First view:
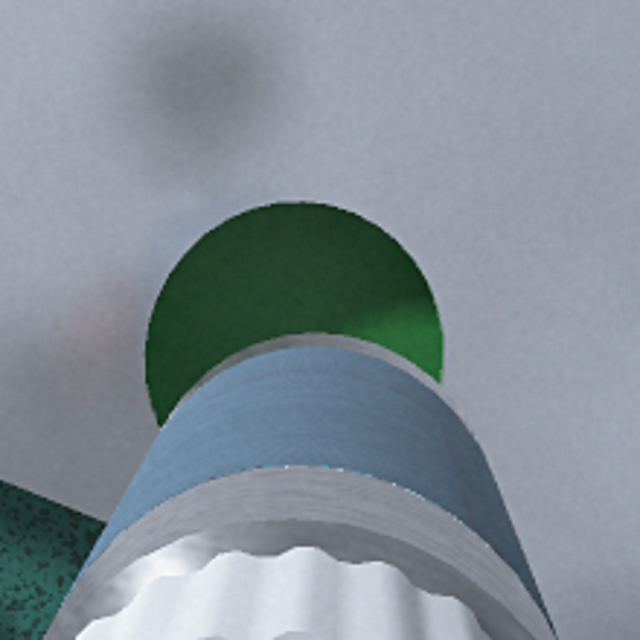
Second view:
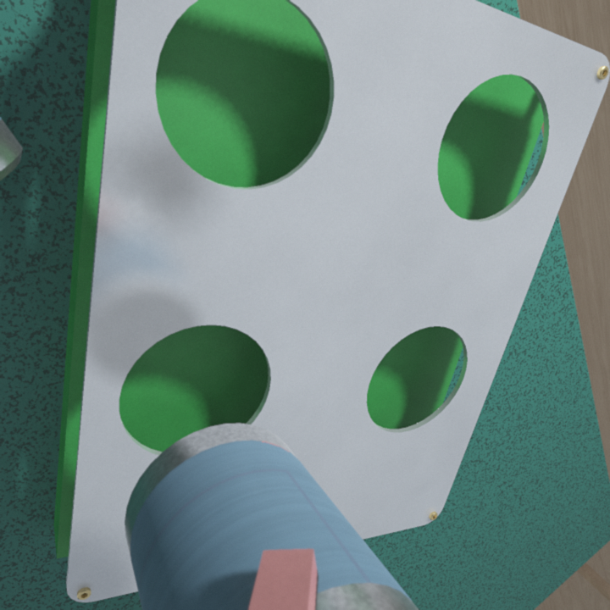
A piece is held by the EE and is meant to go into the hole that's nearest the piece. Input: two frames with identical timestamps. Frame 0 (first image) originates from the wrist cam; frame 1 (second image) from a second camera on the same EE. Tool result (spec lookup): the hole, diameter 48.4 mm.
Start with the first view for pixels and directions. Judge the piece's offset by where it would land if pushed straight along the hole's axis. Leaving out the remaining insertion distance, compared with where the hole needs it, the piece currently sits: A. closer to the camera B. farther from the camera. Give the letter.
B

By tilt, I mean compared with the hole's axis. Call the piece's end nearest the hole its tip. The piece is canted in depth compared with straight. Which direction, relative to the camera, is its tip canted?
Away from the camera

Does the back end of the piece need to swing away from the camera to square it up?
Yes

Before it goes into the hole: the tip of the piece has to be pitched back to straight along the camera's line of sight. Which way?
Toward the lens

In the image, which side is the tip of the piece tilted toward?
Right

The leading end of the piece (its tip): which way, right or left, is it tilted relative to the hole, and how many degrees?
Right, 6.4°

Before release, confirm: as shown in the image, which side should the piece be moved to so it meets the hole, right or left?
Right

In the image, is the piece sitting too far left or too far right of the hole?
Left
